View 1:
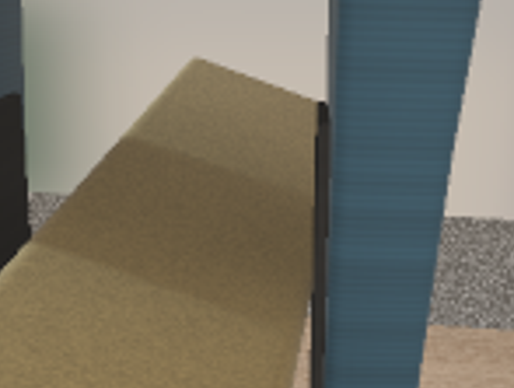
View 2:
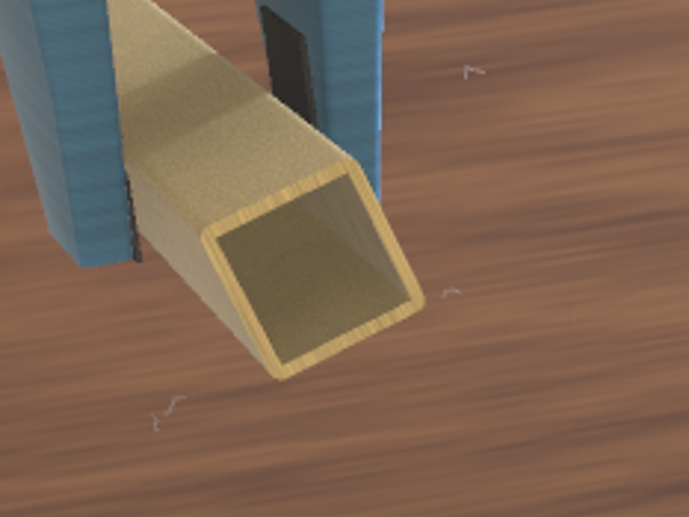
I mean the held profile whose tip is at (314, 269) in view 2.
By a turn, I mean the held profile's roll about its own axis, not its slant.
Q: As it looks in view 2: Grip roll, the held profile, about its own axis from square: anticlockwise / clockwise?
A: Anticlockwise

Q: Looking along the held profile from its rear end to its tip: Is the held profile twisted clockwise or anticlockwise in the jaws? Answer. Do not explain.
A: Clockwise

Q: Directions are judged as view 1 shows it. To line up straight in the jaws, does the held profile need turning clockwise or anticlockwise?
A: Anticlockwise

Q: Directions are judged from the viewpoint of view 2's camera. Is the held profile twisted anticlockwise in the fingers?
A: Yes
